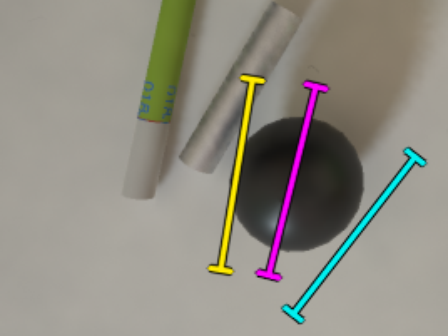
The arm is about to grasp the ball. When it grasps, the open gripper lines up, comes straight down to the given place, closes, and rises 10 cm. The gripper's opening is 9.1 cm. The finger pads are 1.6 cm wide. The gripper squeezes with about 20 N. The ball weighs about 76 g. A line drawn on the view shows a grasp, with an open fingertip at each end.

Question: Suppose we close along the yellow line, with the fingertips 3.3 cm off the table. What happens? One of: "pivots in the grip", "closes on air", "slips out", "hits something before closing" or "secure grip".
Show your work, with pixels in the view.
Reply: Open fingertips: (220, 269) and (252, 79)
Way in: clear.
The fingers overlap it by 2.1 cm from their tips.
They meet a corner or a slope.
That's too steep for friction to hold.
Answer: slips out
